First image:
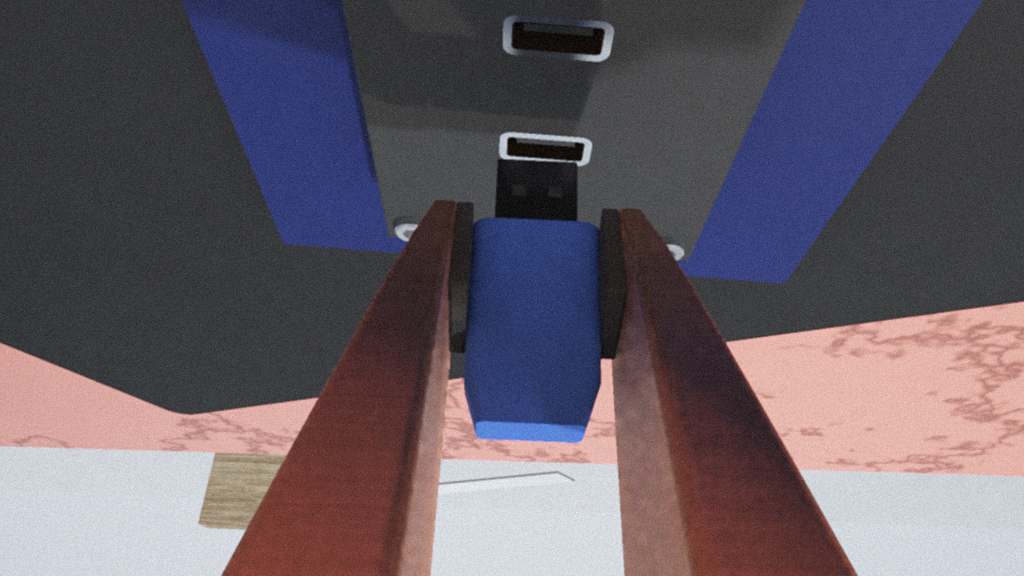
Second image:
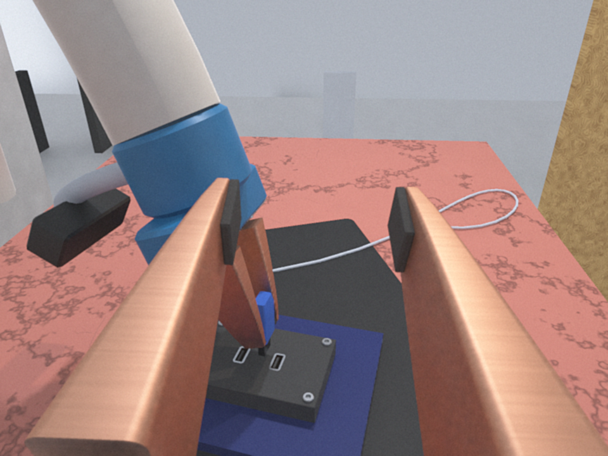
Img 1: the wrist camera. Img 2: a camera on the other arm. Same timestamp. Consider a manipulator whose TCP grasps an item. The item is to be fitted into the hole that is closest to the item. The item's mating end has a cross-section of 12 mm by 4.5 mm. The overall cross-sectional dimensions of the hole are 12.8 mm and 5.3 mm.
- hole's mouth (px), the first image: [545, 149]
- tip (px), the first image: [536, 168]
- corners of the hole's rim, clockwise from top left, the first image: [507, 136], [585, 142], [581, 161], [506, 155]
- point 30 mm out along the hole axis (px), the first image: [534, 311]
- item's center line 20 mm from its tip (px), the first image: [533, 284]
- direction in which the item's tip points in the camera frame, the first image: [0.03, -0.89, 0.46]
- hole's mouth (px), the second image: [277, 361]
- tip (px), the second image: [264, 350]
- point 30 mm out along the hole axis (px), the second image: [275, 327]
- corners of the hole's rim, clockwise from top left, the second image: [276, 354], [283, 355], [278, 369], [270, 367]
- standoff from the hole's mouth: 9.7 mm
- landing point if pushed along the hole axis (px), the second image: [265, 360]
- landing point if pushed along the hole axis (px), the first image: [540, 117]
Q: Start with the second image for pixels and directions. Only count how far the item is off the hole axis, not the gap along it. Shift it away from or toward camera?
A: Toward
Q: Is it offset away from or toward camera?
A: Away
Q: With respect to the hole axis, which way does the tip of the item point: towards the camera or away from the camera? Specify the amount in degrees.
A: 2° towards
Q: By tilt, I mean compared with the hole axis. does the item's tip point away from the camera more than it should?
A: no
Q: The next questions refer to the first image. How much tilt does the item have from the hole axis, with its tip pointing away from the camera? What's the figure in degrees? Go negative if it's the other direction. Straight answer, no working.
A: 0
